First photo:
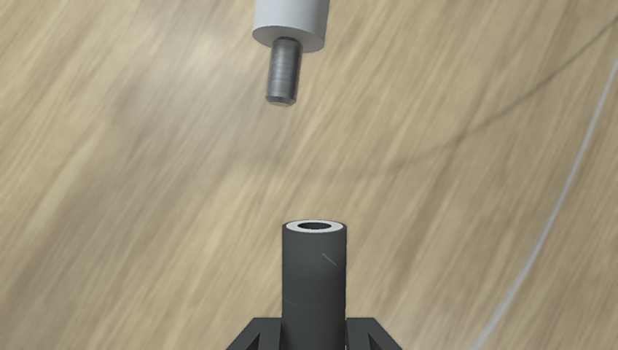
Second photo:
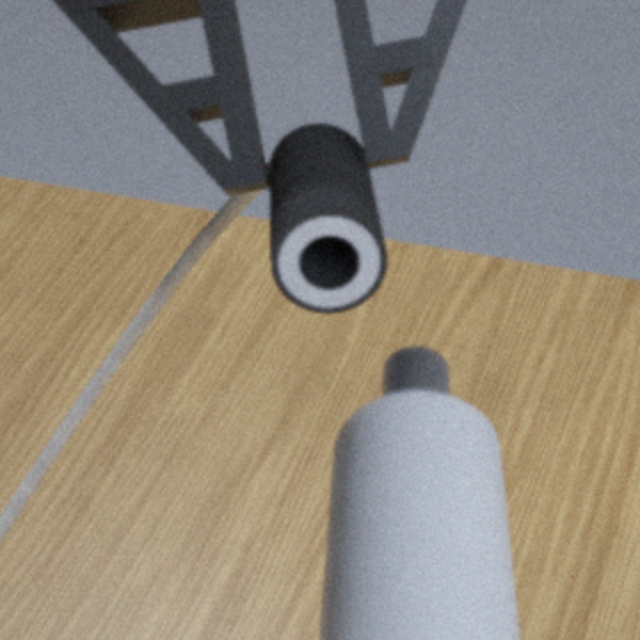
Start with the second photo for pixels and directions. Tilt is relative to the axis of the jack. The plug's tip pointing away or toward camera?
toward

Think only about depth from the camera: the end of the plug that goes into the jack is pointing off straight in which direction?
Toward the camera

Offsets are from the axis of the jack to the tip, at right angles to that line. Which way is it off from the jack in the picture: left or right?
Right

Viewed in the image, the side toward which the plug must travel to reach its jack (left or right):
Left

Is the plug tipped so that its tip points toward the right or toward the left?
Its tip points toward the right.

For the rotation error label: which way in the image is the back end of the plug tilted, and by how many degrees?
Left, 6.8°

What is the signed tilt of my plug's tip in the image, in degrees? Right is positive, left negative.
6.8°
